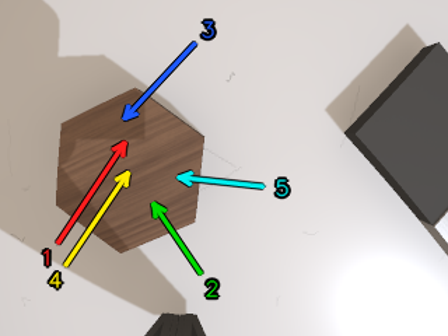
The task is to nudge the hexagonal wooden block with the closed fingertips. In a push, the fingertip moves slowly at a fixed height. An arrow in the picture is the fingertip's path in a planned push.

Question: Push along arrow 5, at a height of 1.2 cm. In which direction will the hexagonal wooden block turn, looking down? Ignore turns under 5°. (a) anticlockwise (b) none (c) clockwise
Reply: b
